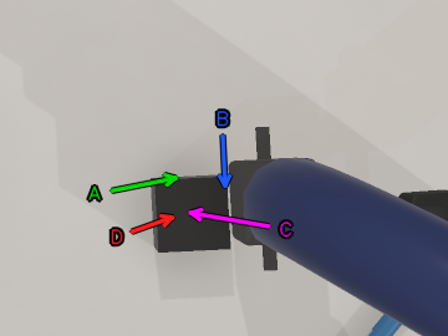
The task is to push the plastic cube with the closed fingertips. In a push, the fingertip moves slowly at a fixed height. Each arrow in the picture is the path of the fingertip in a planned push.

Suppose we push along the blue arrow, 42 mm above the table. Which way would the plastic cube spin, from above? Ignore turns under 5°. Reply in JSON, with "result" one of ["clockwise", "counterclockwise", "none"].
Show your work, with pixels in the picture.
The push goes from [222, 135] to [225, 185].
In the picture, it goes mostly down.
The center of mass is at [189, 212].
The push's line passes right of the center of mass.
Pushing down, right of the center of mass, turns it clockwise.
Answer: {"result": "clockwise"}
